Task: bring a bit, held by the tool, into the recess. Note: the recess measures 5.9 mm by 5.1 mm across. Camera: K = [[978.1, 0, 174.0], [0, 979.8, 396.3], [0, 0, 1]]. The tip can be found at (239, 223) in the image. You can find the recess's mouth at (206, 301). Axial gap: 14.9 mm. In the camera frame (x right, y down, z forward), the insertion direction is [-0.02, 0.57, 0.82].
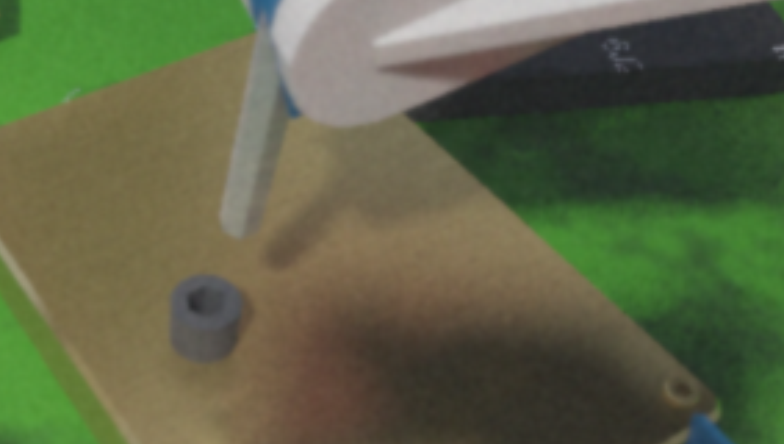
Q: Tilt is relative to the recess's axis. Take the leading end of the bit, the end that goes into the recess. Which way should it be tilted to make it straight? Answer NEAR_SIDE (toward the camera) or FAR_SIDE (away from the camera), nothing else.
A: NEAR_SIDE
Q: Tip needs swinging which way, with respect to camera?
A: Toward the camera.
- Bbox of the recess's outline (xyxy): [187, 286, 224, 316]
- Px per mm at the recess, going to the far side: 5.5
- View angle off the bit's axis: 39°
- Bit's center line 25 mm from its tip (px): (274, 75)
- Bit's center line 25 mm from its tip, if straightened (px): (257, 54)
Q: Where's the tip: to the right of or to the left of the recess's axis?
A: Right
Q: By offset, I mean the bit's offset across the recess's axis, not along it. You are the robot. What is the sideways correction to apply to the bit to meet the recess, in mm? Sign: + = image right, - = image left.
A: -3.5 mm
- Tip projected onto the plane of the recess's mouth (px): (231, 300)
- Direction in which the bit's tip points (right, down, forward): [-0.09, 0.46, 0.88]
